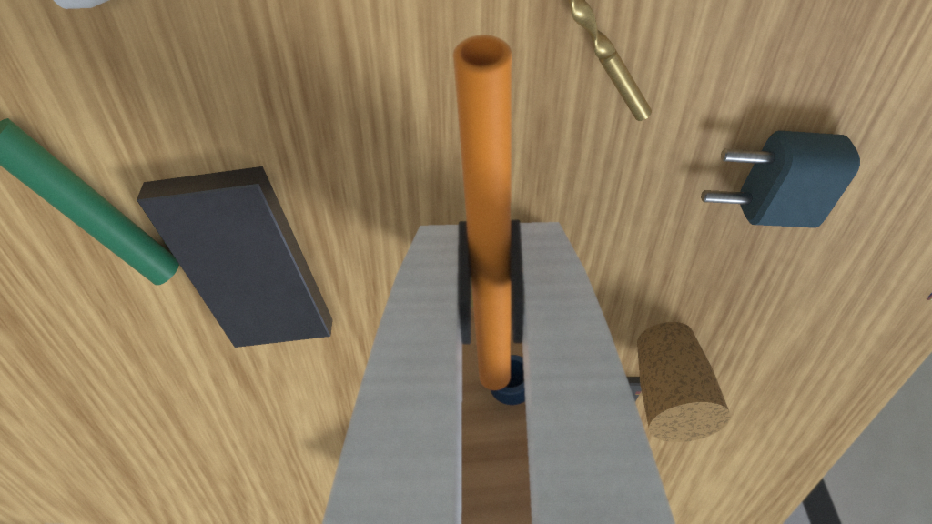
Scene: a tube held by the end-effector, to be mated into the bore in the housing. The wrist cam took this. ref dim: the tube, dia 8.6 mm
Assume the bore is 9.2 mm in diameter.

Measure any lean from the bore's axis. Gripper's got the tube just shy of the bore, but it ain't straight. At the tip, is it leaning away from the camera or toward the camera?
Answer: Away
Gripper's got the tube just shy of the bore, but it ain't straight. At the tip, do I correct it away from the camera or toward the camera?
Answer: Toward
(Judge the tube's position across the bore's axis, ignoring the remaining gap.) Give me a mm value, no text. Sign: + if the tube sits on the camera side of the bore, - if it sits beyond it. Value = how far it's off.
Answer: 2.3
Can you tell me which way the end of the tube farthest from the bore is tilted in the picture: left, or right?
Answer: Right
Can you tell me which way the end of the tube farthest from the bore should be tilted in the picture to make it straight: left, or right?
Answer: Left
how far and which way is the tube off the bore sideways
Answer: 4.6 mm left
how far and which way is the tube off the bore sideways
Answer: 4.6 mm left
